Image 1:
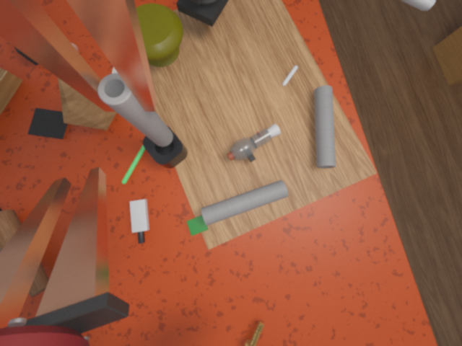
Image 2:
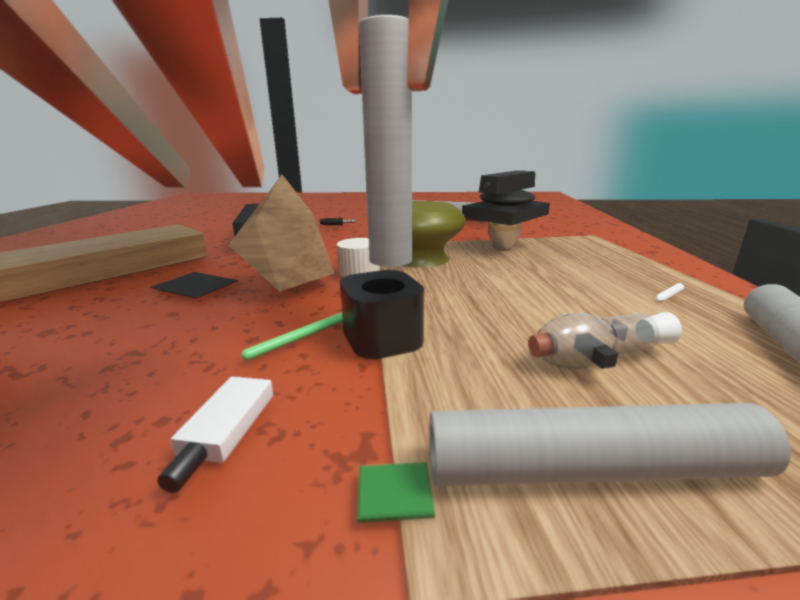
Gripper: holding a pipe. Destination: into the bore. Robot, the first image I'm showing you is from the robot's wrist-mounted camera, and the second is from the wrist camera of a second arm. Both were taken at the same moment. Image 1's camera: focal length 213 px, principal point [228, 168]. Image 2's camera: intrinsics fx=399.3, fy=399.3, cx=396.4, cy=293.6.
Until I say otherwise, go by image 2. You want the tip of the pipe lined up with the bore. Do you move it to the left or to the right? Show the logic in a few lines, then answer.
Tip at [390, 259], bore at [383, 285]
Gap along the axis ≈ 10.8 mm
Pushed straight in, it lands at [391, 281]
Its miss has a component of 7.9 px to the right
Scale that way ≈ 2.11 px/mm
Offset = 7.9 / 2.11 = 3.7 mm
Answer: left
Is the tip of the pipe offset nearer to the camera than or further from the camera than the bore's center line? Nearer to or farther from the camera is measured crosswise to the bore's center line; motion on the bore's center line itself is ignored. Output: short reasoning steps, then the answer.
Image 2: tip at [390, 259], bore at [383, 285]
Image 1: tip at [163, 137], bore at [164, 145]
Let g be the gap along the axis, d the offset away from image 2's camera, and s the offset to the right in image 2
s ≈ 3.7 mm
In image 2 it looks 12.1 mm out along the axis: 0.93 g + 0.36 d = 12.1
In image 1 it looks 7.0 mm out along the axis: 0.38 g + 0.81 d - 0.45 s = 7.0
Solving: g = 10.8 mm, d = 5.6 mm
Answer: further
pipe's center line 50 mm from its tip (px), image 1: [144, 117]
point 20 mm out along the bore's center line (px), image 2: [382, 244]
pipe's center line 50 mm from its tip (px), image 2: [388, 146]
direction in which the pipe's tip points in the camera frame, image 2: [0.02, 0.93, 0.38]
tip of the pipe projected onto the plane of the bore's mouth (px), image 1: [166, 140]
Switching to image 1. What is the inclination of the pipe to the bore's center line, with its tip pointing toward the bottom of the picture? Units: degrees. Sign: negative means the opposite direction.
0
